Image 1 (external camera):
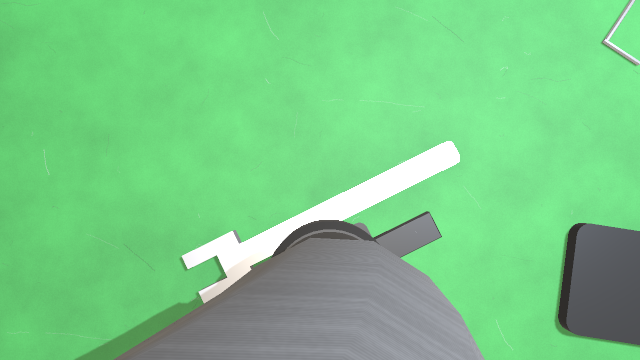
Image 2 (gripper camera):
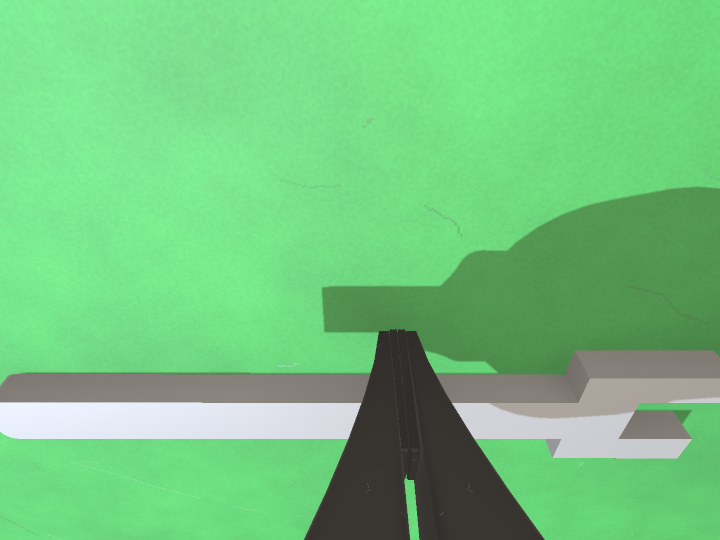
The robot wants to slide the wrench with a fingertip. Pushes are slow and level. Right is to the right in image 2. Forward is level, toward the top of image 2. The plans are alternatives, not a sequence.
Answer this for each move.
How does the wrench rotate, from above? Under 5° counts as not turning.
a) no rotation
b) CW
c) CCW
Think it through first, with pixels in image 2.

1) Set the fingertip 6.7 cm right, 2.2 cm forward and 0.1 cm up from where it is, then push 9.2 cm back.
Center of mass: (382, 407)
Path: (693, 277) to (575, 488)
Looking along the push, its line passes 6.9 cm left of the center of mass.
Pushing on the left turns it clockwise.
Answer: b

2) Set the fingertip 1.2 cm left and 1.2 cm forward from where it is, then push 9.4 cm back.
Center of mass: (382, 407)
Path: (349, 309) to (351, 502)
Looking along the push, its line passes 0.9 cm right of the center of mass.
Pushing on the right turns it counterclockwise.
Answer: c

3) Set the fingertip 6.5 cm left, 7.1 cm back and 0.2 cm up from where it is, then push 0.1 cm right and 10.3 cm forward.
Center of mass: (382, 407)
Path: (199, 492) to (97, 242)
Looking along the push, its line passes 6.2 cm left of the center of mass.
Pushing on the left turns it clockwise.
Answer: b

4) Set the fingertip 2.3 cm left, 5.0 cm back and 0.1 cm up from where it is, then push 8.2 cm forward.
Center of mass: (382, 407)
Path: (318, 456) to (299, 240)
Looking along the push, its line passes 2.0 cm left of the center of mass.
Pushing on the left turns it clockwise.
Answer: b

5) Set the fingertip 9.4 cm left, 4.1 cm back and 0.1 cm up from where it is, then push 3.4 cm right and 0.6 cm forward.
Center of mass: (382, 407)
Path: (85, 441) to (192, 429)
The line of the push goes through the center of mass.
That leaves almost no lever to turn it.
Answer: a
